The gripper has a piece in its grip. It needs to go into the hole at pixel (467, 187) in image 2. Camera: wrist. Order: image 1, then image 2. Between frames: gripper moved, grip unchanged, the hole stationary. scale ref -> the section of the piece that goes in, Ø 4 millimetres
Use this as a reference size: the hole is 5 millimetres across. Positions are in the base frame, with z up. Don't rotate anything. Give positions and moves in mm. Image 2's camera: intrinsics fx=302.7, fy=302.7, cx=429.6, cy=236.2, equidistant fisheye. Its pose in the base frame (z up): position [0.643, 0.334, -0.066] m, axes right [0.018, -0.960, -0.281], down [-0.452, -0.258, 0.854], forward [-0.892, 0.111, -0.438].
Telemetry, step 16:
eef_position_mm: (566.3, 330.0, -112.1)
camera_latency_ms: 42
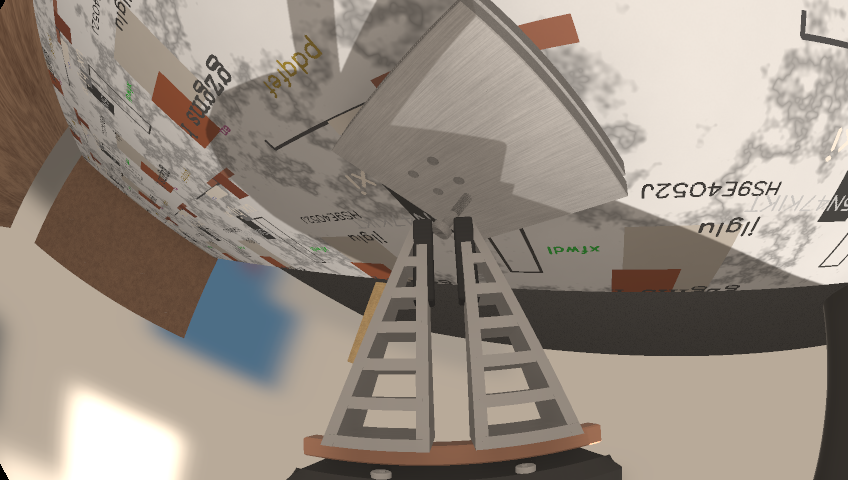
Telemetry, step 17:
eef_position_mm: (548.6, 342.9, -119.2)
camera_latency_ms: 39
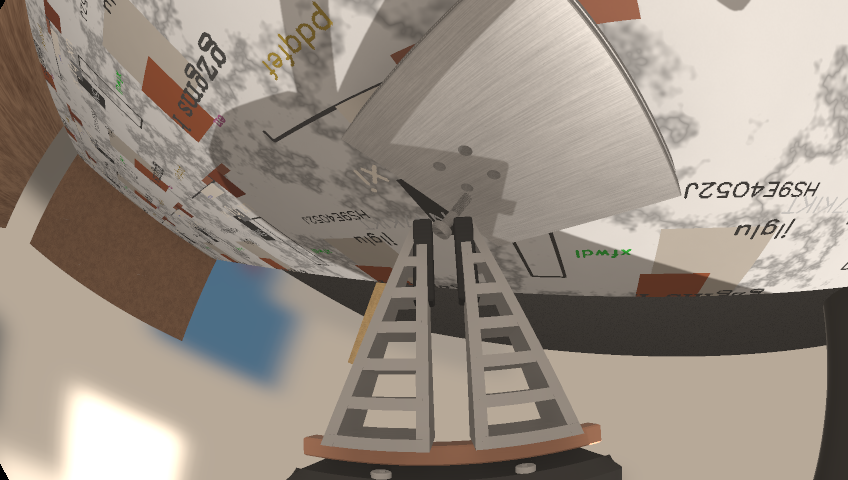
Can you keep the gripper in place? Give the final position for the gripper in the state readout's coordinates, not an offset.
(548.6, 342.9, -119.2)
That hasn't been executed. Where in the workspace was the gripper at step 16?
(566.3, 330.0, -112.1)
